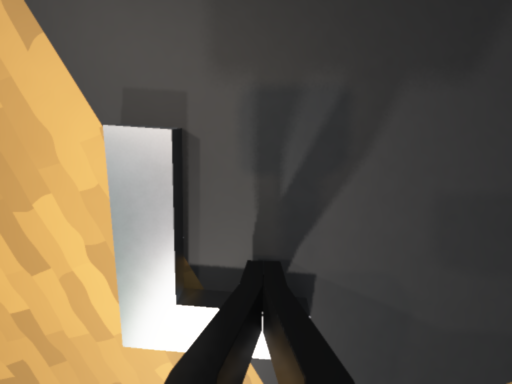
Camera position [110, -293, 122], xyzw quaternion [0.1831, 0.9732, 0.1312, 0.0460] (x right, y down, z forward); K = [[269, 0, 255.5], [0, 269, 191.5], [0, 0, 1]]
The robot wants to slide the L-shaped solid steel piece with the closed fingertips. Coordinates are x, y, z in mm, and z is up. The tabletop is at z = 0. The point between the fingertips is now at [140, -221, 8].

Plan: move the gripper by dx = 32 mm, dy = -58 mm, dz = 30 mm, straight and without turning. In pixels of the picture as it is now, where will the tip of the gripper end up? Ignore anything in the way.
[115, 224]

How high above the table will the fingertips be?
38 mm

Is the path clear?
Yes.

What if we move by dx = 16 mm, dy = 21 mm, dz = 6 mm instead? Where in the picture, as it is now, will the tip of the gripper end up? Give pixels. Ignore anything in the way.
[248, 333]
